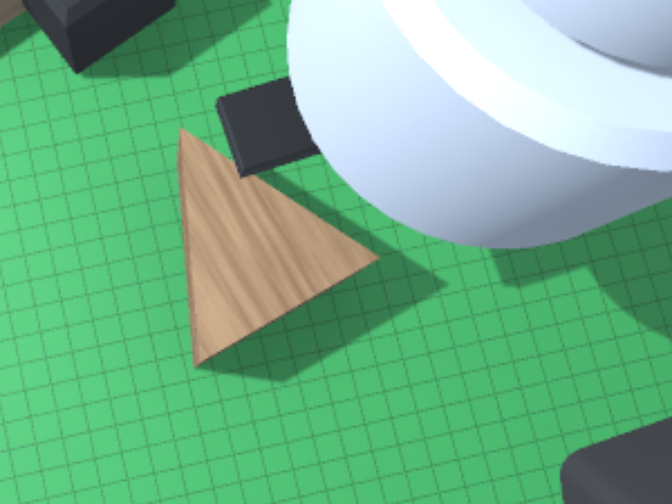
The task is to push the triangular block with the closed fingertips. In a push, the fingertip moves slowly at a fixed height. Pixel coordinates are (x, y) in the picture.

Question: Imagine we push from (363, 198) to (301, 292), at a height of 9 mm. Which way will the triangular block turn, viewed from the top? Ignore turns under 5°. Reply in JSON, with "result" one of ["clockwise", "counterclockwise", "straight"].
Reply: {"result": "clockwise"}
